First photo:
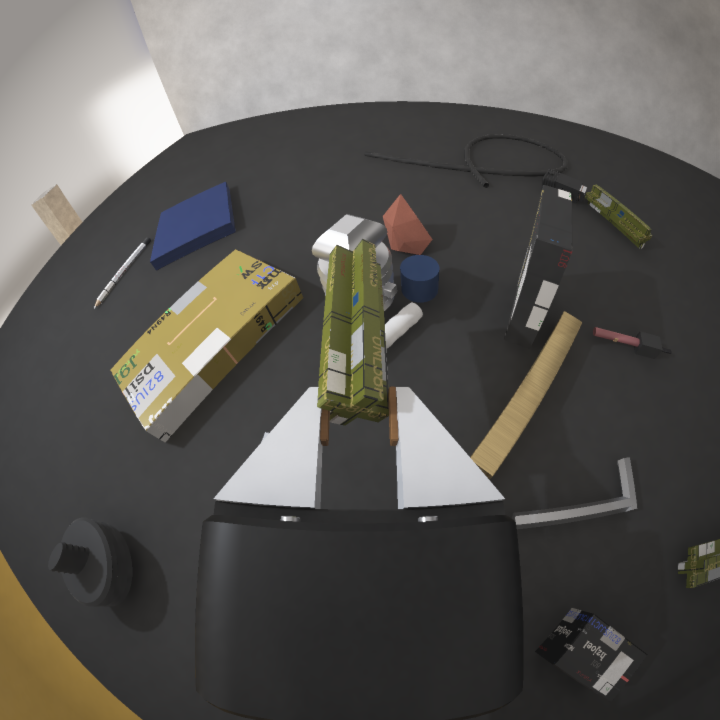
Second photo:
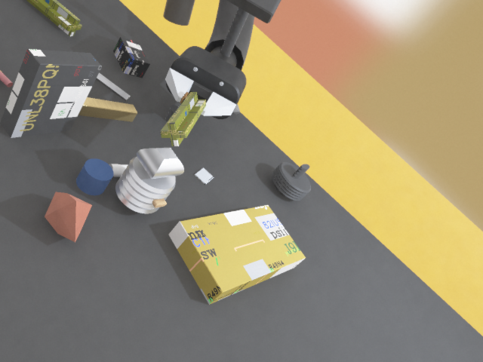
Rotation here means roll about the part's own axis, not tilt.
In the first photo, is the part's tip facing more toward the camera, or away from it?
away
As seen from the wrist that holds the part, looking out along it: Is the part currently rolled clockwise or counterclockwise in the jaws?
clockwise
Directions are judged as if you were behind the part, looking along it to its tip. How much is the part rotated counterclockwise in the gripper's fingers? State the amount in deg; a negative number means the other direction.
-31.1
